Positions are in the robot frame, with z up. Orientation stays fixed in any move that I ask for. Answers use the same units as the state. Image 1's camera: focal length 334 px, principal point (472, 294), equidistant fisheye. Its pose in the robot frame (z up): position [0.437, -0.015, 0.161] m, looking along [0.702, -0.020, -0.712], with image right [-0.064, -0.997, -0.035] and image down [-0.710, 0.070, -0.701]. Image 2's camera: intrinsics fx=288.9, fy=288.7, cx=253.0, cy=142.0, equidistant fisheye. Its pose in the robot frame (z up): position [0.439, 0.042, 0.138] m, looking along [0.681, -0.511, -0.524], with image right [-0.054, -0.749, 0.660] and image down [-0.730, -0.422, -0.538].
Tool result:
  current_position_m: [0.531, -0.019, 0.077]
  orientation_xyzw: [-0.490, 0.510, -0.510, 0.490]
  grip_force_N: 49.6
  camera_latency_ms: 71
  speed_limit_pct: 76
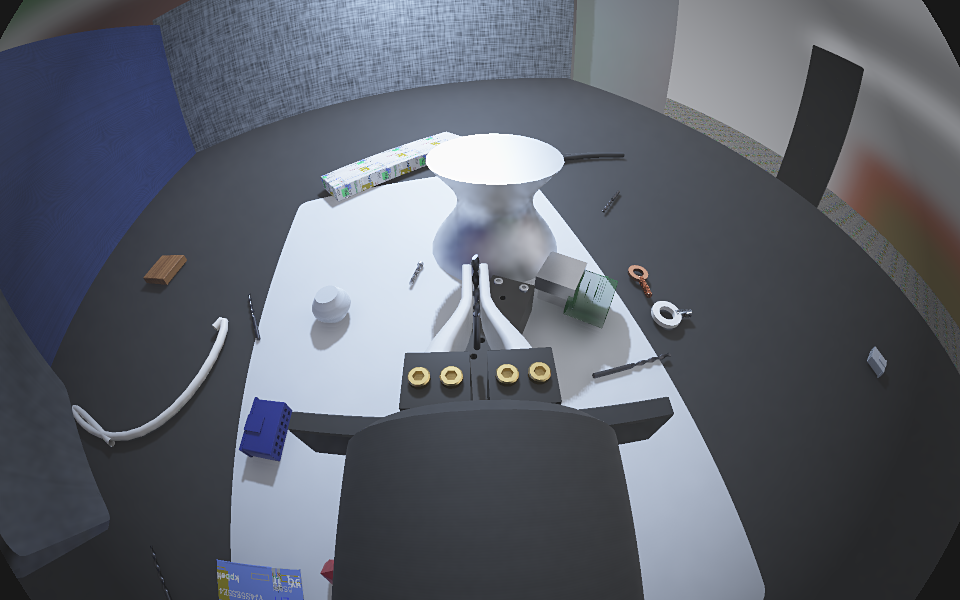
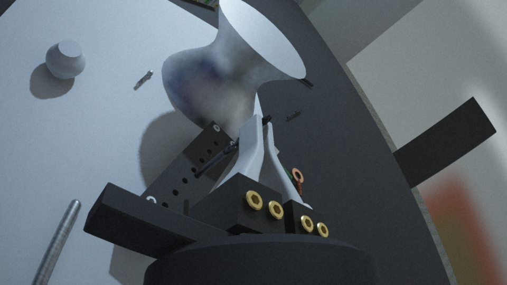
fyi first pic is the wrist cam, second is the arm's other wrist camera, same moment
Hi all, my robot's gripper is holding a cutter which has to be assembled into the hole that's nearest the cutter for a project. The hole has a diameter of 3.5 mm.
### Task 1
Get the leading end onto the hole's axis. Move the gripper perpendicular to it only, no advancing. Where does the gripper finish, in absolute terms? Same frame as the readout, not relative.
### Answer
[0.532, -0.017, 0.077]

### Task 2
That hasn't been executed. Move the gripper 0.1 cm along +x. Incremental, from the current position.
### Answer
[0.001, 0.000, 0.000]
